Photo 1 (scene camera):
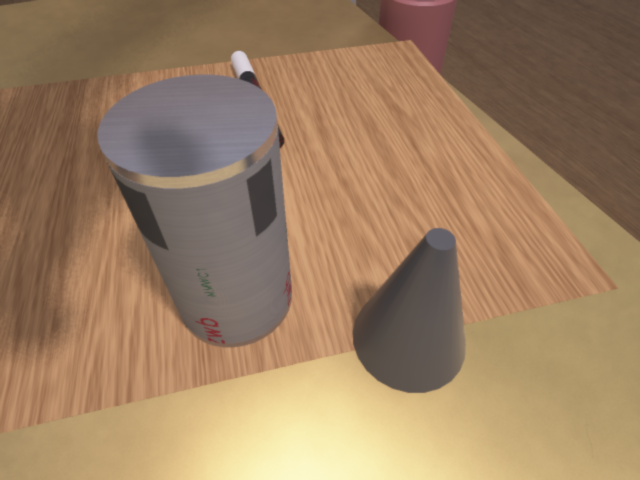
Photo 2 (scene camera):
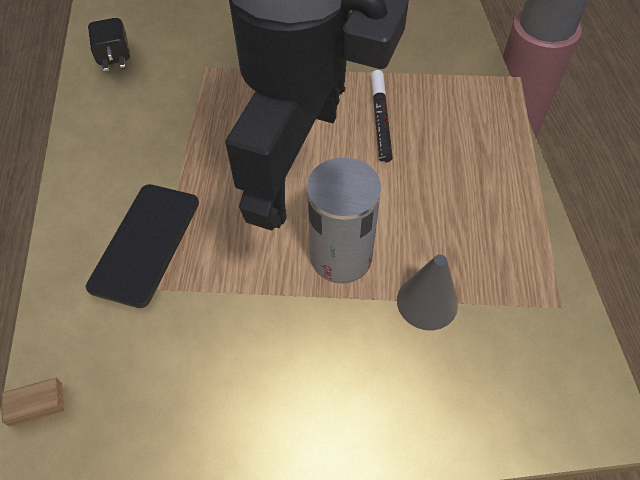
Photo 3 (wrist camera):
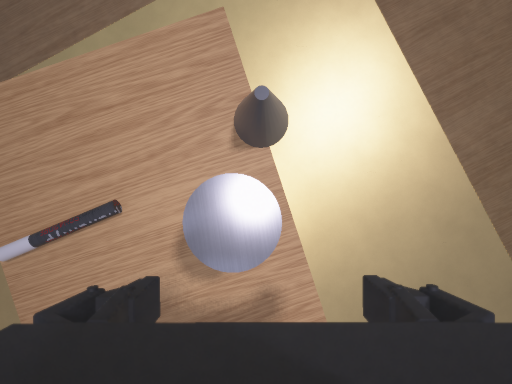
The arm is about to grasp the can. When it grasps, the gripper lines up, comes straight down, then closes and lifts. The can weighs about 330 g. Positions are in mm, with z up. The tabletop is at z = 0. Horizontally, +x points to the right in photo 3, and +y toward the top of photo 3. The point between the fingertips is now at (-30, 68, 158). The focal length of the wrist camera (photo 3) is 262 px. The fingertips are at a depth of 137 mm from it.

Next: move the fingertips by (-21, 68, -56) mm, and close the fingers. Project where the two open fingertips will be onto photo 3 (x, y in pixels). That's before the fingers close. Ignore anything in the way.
(160, 174) and (303, 172)

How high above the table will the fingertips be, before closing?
102 mm

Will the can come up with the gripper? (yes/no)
no

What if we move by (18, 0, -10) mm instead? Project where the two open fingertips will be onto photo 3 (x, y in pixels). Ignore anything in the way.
(199, 289) and (388, 289)

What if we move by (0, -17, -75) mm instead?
(195, 279) and (325, 279)
